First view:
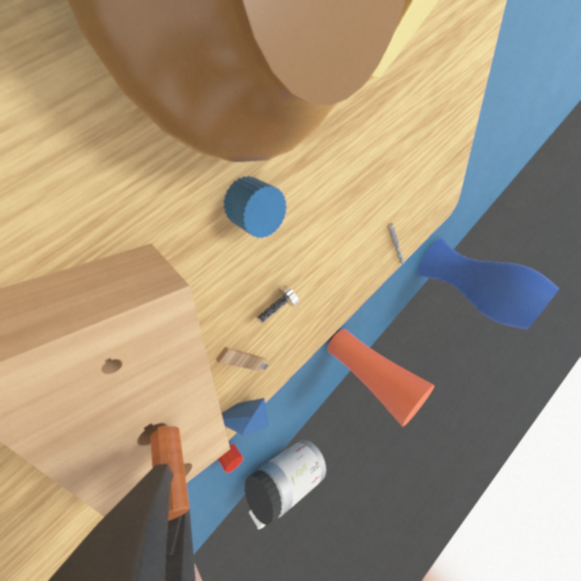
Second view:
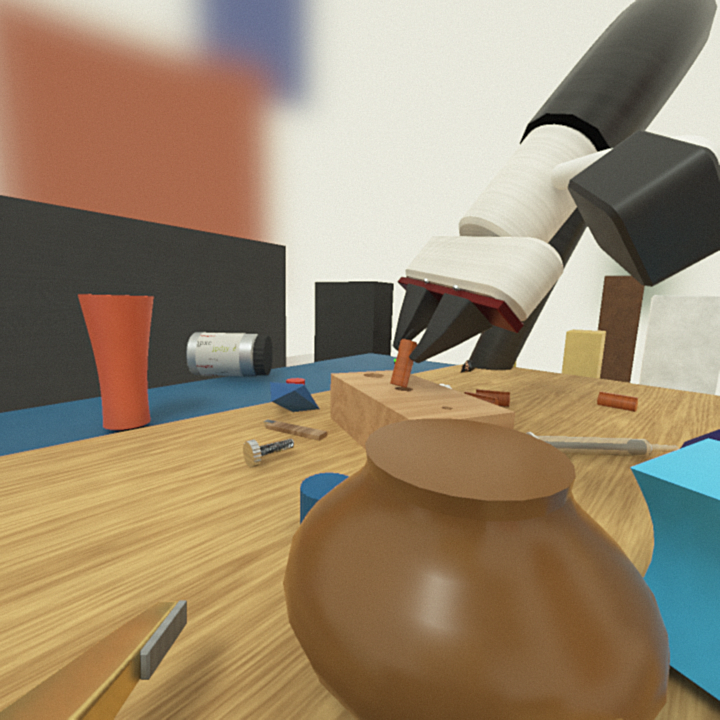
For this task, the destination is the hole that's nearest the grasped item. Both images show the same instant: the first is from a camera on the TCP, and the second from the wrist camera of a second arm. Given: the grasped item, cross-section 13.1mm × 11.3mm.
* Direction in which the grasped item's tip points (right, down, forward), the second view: [-0.26, 0.96, -0.09]
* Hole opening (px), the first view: (152, 434)
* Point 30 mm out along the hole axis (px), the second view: (406, 342)
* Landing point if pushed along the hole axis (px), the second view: (398, 389)
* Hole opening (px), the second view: (403, 388)
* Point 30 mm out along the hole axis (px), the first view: (183, 501)
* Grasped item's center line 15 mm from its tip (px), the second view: (404, 363)

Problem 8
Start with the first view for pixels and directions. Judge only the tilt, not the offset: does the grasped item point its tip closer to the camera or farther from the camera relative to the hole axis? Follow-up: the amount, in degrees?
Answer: 8° closer

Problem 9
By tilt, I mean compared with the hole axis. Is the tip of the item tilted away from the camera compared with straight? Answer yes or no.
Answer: no

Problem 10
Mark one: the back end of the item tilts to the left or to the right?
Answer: left

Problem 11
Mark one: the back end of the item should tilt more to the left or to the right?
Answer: right
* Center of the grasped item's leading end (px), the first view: (165, 432)
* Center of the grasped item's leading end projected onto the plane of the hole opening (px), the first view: (162, 428)
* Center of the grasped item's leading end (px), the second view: (398, 385)

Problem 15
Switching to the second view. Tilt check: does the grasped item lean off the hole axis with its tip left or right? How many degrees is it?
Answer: 12° left

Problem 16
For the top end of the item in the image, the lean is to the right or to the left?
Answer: right

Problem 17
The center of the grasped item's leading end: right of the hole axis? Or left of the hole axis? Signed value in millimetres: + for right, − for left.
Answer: -4

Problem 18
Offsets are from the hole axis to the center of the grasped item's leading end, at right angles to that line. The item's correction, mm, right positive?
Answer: 4 mm
